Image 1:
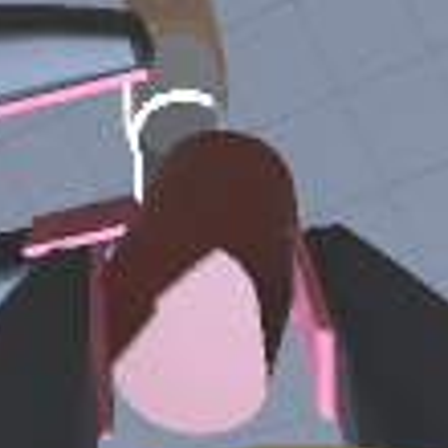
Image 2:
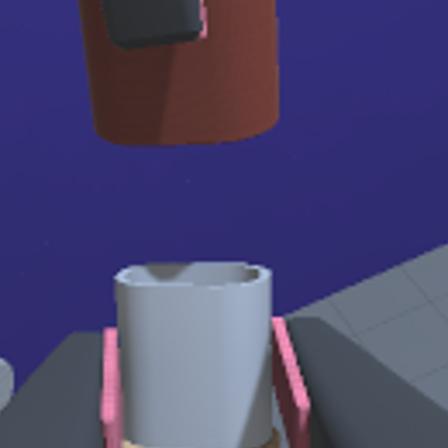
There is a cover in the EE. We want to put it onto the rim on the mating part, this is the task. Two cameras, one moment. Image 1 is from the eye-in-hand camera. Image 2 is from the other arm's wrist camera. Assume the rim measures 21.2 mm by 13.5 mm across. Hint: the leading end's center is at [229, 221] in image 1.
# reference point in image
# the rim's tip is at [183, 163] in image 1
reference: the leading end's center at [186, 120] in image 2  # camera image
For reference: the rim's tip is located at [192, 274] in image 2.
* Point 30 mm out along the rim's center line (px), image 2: [185, 48]
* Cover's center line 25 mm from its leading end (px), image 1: [186, 329]

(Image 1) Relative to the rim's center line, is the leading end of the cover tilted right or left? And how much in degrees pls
Right, 16 degrees

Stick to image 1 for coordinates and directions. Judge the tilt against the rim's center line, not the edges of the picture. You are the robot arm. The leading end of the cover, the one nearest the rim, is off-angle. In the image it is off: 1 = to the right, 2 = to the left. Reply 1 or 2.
1

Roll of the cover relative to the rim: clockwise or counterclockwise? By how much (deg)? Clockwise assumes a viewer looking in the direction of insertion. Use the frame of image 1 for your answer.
Counterclockwise, 4 degrees

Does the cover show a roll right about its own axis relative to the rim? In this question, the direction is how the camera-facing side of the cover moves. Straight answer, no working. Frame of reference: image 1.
No
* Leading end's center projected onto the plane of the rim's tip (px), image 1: [217, 153]

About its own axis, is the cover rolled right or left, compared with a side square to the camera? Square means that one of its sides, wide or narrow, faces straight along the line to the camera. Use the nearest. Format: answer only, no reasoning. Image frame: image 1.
Left
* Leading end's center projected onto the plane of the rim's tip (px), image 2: [190, 266]

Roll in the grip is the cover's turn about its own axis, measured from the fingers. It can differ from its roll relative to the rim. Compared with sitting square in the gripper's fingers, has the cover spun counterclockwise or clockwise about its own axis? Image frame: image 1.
Counterclockwise

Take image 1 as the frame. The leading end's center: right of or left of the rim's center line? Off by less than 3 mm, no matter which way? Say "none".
Right

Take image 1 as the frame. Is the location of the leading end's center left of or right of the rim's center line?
Right
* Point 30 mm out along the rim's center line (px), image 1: [197, 271]
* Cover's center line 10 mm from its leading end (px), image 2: [180, 48]
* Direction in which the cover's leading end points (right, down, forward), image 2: [0.10, 0.84, 0.53]

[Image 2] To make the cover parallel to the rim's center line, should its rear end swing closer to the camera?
No

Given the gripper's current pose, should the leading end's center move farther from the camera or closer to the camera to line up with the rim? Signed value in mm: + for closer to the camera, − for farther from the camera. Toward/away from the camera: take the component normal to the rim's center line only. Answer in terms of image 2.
4.9
